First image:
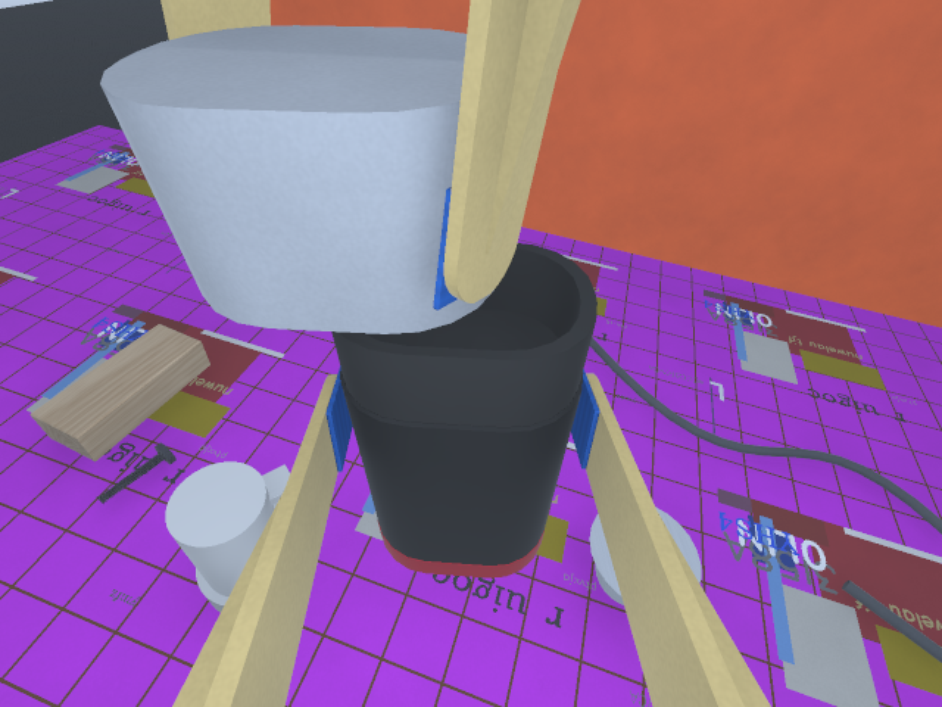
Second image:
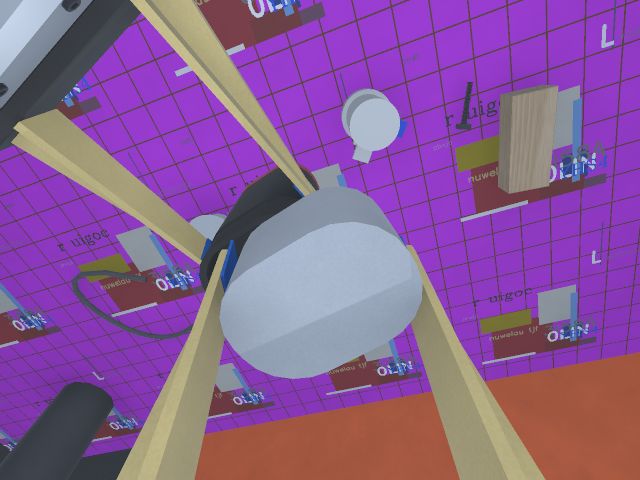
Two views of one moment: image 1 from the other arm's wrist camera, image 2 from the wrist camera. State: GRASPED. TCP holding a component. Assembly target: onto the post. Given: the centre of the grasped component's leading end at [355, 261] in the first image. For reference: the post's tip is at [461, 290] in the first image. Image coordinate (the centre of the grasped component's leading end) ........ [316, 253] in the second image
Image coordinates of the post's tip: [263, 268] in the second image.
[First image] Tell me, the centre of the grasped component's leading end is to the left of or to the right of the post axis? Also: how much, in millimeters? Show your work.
Leading end at [355, 261], post at [461, 290]
Gap along the axis ≈ 2.5 mm
Pushed straight on, it lands at [357, 271]
Its miss has a component of 102.2 px to the left
Scale that way ≈ 5.18 px/mm
Offset = 102.2 / 5.18 = 19.7 mm
=> Left, 19.7 mm
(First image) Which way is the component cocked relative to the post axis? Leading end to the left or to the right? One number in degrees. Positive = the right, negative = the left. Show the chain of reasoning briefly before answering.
Leading end at [355, 261]
30 mm back along its center line: [323, 93]
If it were straight, that would be at [323, 93]
The difference has a component of 0.0 px to the right
At about 6.77 px/mm, that's 0.0 / 6.77 = 0.0 mm
Its rear end leans asin(0.0 / 30) = 0° that way
=> 0
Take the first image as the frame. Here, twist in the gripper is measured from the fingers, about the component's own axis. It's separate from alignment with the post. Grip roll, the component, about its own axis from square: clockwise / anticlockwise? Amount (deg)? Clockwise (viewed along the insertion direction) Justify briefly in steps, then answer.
Across its leading end, its midline runs from [214, 255] to [499, 267]
Square in the fingers, that would run from [262, 217] to [473, 316]
So it's rolled about 32° anticlockwise
=> Anticlockwise, 32°
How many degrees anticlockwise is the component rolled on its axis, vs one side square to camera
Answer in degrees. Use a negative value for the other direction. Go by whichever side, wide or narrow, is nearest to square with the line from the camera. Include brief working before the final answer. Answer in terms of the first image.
Across its leading end, its midline runs from [214, 255] to [499, 267]
Square to the camera, that would run from [201, 283] to [493, 241]
So it's rolled about 19° clockwise
=> -19
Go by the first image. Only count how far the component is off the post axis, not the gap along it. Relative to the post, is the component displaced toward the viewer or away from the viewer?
Away from the viewer
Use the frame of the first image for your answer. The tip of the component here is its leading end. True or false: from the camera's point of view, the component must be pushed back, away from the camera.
False
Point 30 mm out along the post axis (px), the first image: [461, 126]
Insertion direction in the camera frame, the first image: [0.00, 0.70, 0.71]
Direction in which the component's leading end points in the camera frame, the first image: [0.00, 0.70, 0.71]
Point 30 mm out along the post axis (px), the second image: [251, 316]
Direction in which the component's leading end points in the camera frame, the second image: [-0.03, -0.40, 0.92]
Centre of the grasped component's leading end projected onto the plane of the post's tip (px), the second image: [316, 250]
